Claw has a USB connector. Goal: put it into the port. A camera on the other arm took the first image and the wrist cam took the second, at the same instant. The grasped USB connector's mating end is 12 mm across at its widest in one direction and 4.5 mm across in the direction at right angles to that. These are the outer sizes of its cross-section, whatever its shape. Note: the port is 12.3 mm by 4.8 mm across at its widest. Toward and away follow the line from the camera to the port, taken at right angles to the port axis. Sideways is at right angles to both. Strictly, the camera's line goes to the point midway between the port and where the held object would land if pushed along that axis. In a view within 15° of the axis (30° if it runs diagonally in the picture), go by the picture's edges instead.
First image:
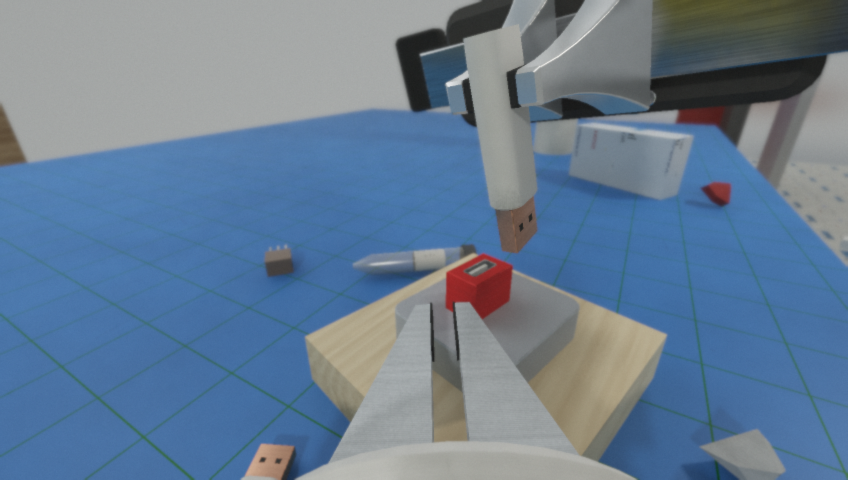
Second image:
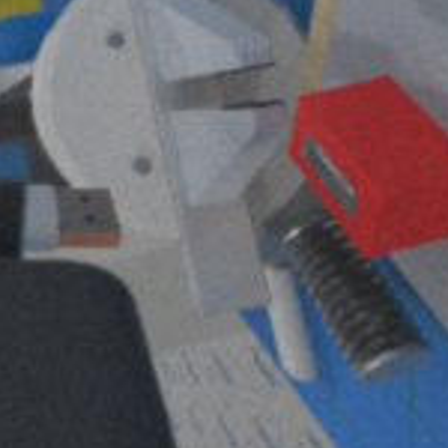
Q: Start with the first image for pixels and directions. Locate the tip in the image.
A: (520, 241)
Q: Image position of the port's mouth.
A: (480, 267)
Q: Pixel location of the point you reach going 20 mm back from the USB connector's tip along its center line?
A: (510, 167)
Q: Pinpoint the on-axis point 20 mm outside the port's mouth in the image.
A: (483, 218)
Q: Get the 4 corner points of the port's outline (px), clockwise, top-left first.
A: (464, 271), (485, 260), (495, 264), (474, 276)
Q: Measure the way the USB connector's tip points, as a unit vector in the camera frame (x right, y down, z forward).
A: [0.23, 0.88, 0.42]
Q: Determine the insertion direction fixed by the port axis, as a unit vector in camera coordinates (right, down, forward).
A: [0.01, 0.91, 0.41]
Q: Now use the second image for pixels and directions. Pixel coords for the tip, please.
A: (114, 217)
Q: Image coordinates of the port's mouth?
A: (329, 174)
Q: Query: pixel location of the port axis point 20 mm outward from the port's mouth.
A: (211, 203)
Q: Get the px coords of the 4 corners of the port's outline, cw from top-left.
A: (309, 136), (356, 195), (350, 214), (305, 156)
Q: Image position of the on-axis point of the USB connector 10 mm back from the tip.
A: (64, 217)
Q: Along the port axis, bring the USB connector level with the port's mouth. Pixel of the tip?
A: (244, 185)
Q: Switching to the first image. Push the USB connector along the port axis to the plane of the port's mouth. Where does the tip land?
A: (510, 327)
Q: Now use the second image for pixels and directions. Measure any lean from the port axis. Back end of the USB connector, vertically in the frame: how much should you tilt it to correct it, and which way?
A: 13°, down
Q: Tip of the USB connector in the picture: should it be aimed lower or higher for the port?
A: higher
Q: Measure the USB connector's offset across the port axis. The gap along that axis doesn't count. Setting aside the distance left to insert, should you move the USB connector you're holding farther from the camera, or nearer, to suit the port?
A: Nearer
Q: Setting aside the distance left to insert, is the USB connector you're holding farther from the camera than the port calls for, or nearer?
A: Farther
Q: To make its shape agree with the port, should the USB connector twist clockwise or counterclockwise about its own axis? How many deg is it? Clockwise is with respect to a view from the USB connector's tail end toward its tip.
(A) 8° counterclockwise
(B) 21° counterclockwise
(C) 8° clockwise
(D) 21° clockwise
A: C
